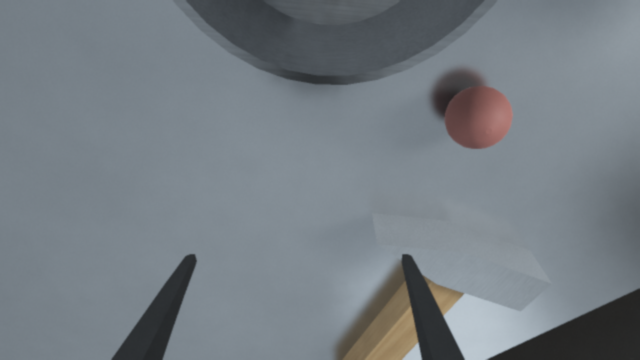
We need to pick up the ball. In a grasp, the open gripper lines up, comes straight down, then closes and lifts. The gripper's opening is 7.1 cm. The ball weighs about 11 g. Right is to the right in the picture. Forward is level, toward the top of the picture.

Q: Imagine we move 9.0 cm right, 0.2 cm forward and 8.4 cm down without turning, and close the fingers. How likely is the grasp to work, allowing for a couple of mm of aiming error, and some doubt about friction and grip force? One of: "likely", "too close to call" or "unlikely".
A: unlikely

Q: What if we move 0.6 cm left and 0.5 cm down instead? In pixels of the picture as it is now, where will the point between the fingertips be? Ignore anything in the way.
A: (282, 246)

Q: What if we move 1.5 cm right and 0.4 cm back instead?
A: (341, 266)
